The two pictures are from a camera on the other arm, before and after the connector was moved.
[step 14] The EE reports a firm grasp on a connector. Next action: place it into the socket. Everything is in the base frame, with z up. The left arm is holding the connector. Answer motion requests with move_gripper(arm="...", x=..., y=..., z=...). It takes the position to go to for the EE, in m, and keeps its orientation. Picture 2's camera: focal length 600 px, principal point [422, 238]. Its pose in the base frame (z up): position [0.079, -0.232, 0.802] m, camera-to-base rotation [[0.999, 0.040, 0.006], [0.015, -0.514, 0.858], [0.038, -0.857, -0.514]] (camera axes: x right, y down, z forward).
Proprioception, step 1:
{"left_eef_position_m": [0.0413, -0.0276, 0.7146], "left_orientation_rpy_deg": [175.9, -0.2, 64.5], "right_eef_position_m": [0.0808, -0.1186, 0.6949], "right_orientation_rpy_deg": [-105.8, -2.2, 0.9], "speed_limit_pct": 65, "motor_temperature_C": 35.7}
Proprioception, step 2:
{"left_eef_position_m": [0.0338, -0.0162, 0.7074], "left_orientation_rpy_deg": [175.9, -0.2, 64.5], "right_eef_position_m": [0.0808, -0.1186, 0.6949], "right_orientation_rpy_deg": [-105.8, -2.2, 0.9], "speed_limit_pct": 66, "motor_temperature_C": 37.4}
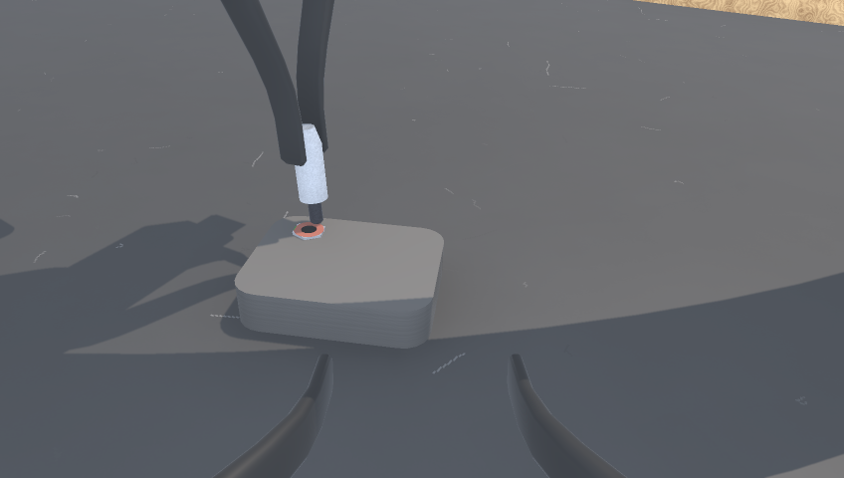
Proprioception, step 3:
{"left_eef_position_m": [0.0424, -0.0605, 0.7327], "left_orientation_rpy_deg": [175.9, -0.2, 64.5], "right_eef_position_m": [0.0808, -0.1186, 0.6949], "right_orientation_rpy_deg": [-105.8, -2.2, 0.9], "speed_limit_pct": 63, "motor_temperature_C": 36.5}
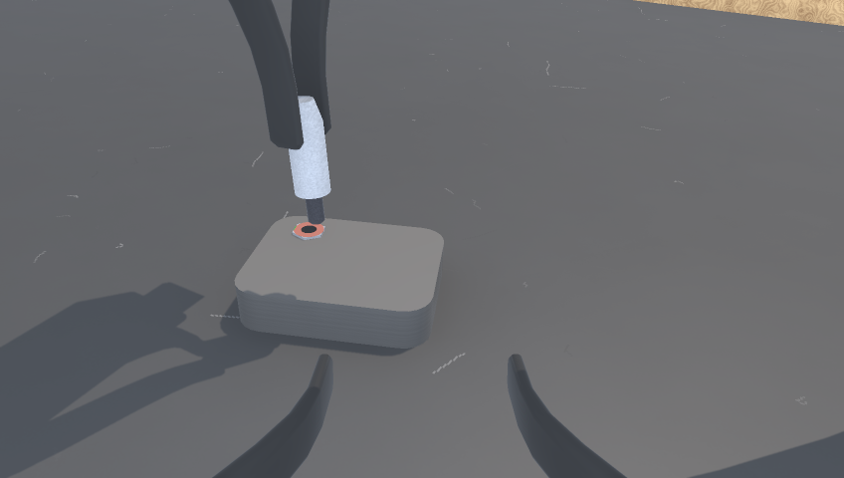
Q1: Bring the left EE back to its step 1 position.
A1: move_gripper(arm="left", x=0.0413, y=-0.0276, z=0.7146)
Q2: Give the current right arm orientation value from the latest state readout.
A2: [-105.8, -2.2, 0.9]
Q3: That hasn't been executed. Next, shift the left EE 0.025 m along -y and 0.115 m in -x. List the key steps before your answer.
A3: Now at [0.0424, -0.0605, 0.7327]
Move by [-0.1150, -0.0250, 0.0000]
x: 0.0424 - 0.1150 = -0.0726
y: -0.0605 - 0.0250 = -0.0855
z: 0.7327 + 0.0000 = 0.7327
Answer: move_gripper(arm="left", x=-0.0726, y=-0.0855, z=0.7327)
